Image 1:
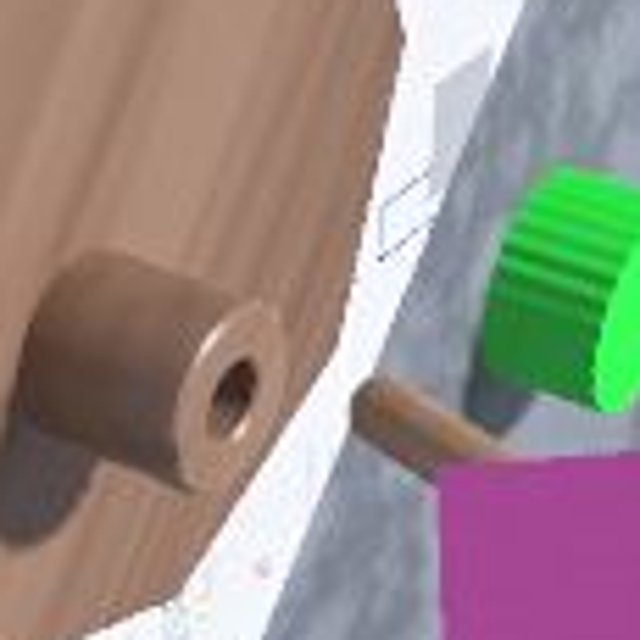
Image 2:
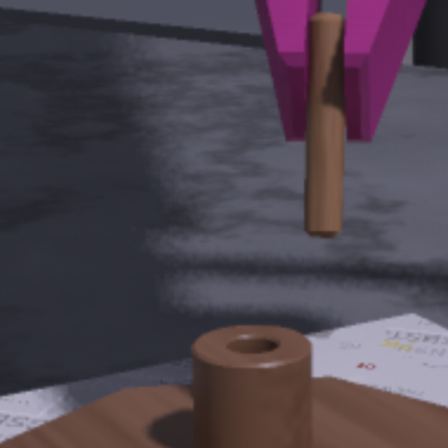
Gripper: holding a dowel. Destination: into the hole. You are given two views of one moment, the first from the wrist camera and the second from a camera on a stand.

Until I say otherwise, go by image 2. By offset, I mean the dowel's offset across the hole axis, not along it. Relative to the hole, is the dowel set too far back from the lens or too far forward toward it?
Too far back from the lens, 1.4 mm.
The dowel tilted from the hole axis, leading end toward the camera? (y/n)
Yes
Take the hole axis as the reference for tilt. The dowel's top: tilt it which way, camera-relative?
Toward the camera.
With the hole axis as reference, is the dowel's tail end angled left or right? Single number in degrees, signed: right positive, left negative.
2
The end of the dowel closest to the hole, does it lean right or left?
It leans left.
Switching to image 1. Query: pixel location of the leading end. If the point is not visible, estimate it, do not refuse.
(364, 398)
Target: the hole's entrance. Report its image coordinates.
(234, 402)
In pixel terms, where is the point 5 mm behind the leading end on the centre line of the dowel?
(417, 433)
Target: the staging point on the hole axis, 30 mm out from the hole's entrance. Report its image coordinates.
(603, 547)
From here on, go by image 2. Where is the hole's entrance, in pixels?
(252, 343)
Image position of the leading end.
(322, 237)
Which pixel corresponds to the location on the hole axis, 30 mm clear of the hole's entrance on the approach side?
(249, 105)
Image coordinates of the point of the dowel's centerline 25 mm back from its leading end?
(327, 31)
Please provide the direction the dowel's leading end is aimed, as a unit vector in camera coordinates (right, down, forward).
[-0.03, 1.00, 0.08]
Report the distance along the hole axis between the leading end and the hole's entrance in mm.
13.4 mm
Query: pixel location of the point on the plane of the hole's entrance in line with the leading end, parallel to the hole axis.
(322, 339)
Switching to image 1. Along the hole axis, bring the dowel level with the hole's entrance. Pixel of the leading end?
(201, 336)
